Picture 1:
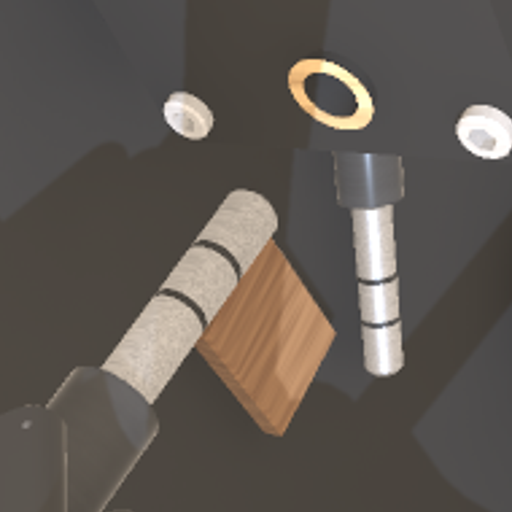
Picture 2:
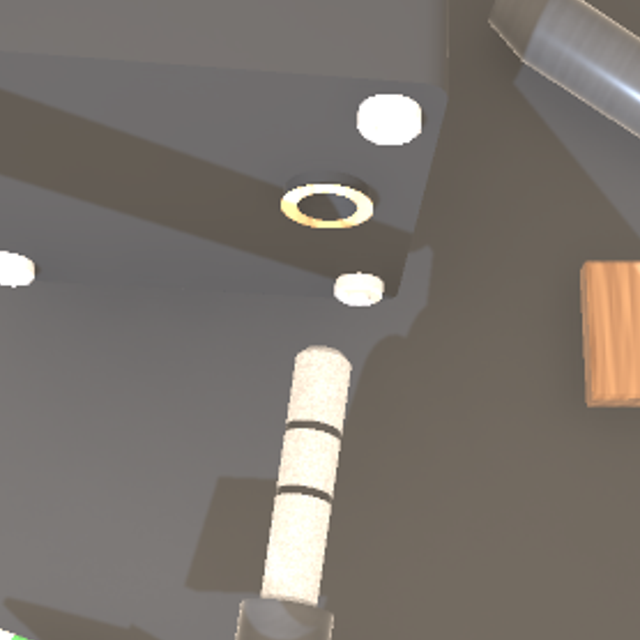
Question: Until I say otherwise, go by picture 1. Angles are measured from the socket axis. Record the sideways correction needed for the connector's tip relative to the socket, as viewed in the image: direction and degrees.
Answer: Left, 3°
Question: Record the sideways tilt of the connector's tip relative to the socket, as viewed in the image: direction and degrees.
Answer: Right, 3°
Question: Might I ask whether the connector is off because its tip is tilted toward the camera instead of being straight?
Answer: No
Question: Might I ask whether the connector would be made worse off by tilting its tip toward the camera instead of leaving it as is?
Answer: No
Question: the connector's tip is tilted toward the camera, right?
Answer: no
